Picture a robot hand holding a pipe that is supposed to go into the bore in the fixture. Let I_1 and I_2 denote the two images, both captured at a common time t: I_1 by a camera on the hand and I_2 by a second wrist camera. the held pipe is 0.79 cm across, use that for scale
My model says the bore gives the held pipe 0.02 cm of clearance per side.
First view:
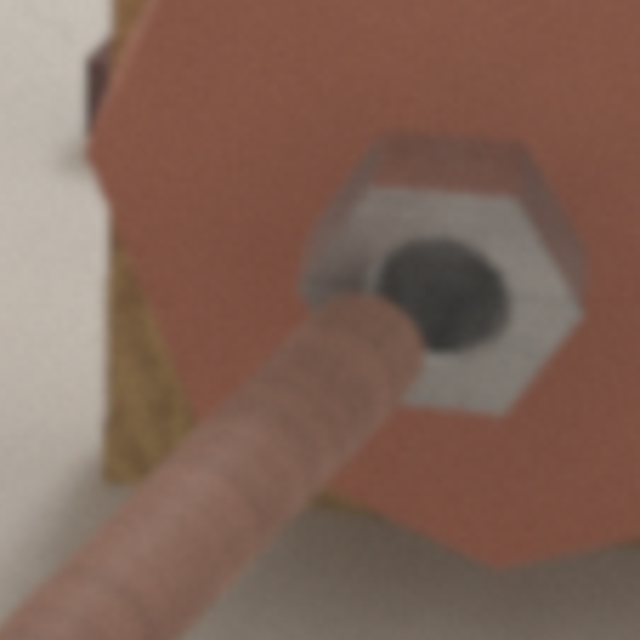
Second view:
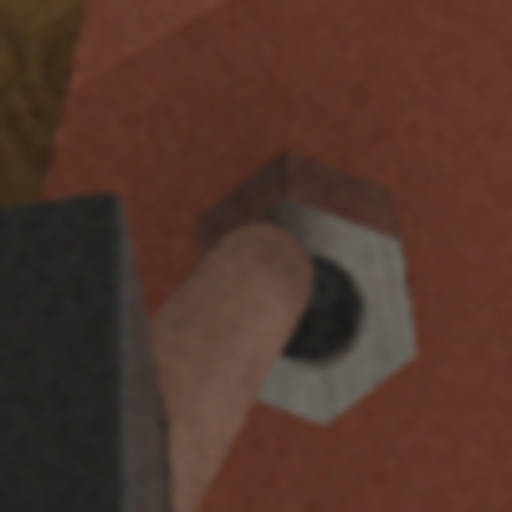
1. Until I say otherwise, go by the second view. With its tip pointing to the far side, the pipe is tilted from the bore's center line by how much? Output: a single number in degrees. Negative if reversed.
16
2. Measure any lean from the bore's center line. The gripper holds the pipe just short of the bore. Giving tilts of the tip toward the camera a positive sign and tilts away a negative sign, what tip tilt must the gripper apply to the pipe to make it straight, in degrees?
+16°
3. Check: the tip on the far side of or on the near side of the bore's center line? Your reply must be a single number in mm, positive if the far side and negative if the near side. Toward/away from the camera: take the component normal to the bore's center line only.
-4
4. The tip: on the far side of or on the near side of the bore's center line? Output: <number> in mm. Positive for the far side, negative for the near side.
-4
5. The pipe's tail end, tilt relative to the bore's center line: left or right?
Left
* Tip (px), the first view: (366, 347)
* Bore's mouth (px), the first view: (437, 300)
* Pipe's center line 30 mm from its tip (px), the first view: (180, 539)
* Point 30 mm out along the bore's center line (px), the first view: (404, 502)
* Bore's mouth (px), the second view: (305, 311)
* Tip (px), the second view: (261, 277)
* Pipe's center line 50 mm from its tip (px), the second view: (192, 374)
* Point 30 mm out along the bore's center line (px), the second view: (309, 497)
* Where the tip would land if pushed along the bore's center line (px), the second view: (261, 263)
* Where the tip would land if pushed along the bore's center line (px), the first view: (369, 331)
